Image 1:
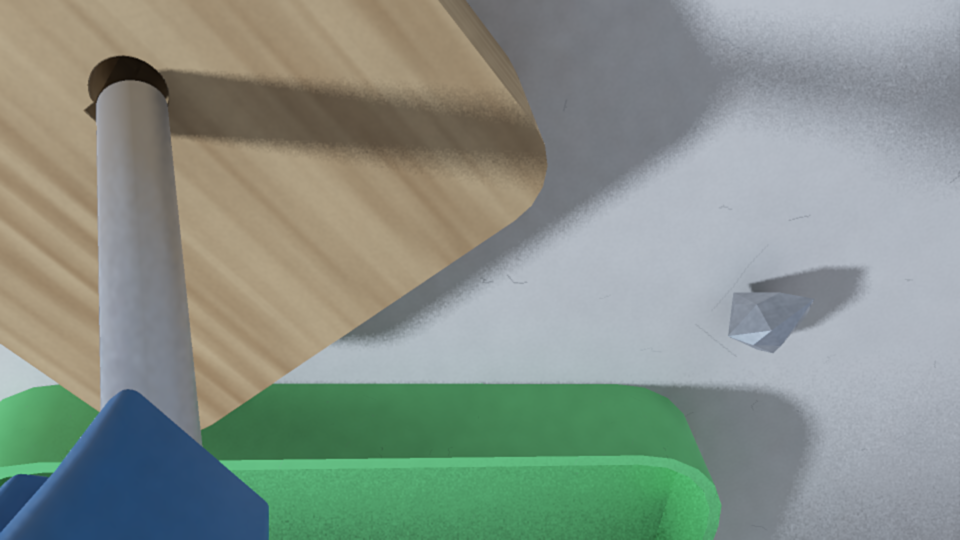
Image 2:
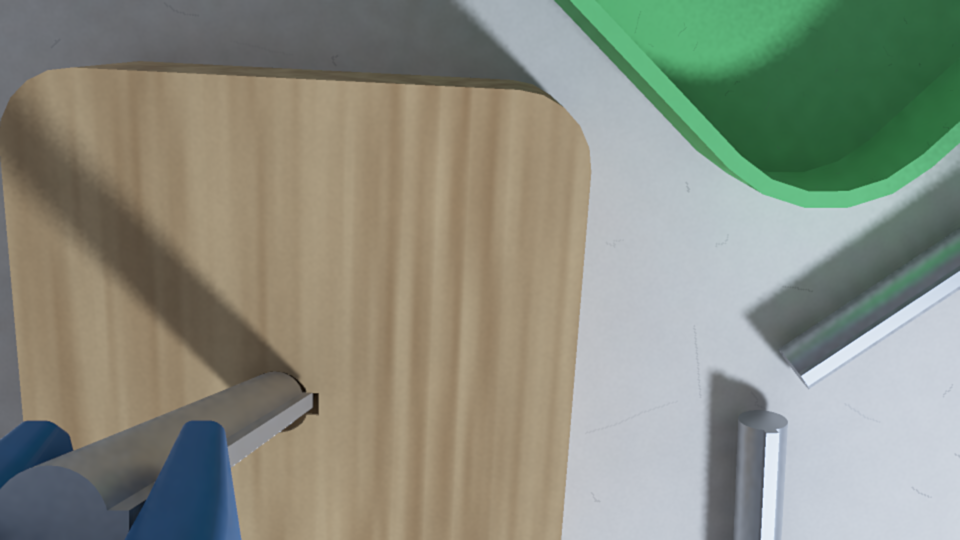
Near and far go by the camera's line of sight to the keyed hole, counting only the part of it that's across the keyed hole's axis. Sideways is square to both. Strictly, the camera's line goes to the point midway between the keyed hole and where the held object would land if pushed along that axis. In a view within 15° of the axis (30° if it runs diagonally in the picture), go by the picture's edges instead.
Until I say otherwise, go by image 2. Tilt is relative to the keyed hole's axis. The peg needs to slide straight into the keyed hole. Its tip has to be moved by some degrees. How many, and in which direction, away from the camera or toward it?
14 degrees, toward the camera.
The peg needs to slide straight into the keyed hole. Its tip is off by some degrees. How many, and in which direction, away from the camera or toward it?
14 degrees, away from the camera.
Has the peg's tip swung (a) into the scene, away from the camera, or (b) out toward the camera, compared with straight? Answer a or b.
a
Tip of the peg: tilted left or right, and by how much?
Right by 8°
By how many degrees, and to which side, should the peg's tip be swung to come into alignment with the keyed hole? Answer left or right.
8 degrees, left
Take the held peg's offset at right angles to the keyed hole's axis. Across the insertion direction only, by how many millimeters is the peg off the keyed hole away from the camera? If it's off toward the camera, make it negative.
-1 mm
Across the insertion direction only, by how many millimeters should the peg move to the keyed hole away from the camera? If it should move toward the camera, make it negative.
+1 mm
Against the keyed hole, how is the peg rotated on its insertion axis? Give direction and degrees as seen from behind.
Anticlockwise 3°
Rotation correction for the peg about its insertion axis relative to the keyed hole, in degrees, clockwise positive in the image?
+3
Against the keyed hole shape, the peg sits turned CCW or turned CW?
CCW
